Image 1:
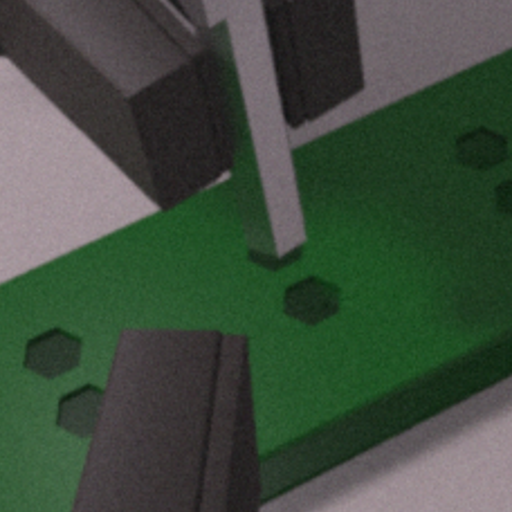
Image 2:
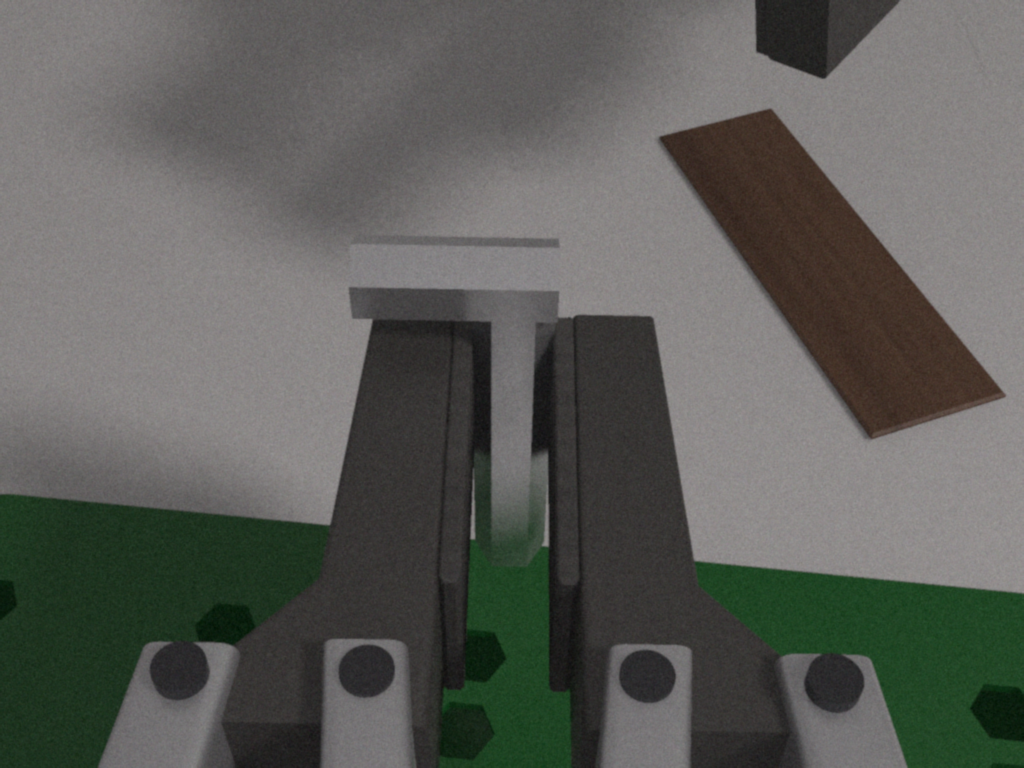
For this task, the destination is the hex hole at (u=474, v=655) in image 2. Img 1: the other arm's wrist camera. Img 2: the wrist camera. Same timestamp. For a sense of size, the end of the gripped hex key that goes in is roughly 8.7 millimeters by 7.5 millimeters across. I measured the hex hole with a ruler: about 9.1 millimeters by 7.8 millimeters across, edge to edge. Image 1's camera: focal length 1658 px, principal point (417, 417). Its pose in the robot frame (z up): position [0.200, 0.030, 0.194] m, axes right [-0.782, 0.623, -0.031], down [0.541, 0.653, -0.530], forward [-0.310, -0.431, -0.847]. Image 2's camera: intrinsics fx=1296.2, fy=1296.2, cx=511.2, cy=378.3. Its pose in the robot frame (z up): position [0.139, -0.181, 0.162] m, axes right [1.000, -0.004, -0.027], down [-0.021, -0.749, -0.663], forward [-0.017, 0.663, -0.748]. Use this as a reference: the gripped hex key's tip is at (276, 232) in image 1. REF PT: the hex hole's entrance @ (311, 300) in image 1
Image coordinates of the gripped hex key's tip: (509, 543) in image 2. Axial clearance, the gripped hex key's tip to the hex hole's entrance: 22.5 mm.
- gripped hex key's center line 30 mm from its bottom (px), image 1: (241, 73)
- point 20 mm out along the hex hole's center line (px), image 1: (299, 210)
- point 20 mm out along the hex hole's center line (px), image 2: (466, 575)
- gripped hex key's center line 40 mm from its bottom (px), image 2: (513, 318)
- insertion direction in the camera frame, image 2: [0.03, 0.66, 0.75]
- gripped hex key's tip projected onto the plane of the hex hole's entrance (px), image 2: (514, 636)
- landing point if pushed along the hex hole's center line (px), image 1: (292, 333)

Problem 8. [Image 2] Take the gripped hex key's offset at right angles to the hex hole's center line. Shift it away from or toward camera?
Toward

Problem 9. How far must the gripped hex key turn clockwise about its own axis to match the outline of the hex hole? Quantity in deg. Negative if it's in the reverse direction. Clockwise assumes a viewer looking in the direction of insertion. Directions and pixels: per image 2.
6.9

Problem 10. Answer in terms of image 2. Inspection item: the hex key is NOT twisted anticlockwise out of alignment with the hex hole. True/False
False

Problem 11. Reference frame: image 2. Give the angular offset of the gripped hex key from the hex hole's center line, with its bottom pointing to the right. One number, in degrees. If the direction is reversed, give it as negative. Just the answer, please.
-2.3

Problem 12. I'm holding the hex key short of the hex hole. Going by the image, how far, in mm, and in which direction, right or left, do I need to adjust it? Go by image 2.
5.7 mm, left

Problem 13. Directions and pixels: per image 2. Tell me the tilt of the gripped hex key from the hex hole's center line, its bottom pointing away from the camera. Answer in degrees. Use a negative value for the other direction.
-0.4
